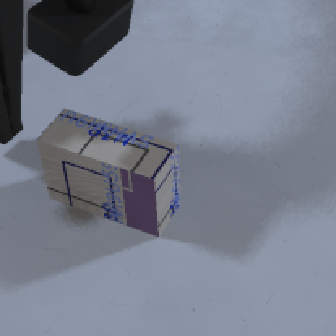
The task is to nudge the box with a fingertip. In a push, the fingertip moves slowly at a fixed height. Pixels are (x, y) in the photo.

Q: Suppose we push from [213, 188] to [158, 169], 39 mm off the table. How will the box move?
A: It slides along with almost no turn.
